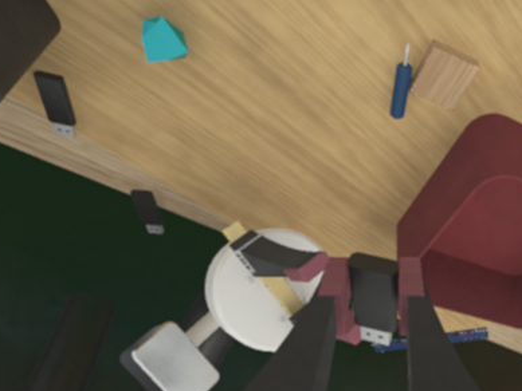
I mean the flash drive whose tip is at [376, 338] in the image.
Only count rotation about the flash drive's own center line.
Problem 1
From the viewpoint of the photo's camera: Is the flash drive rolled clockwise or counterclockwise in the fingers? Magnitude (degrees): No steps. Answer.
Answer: Clockwise, 16 deg
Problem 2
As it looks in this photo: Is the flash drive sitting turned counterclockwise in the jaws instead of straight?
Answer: No
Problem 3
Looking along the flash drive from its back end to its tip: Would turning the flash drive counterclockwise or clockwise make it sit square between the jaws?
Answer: Counterclockwise
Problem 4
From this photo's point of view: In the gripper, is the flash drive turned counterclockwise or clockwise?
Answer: Clockwise
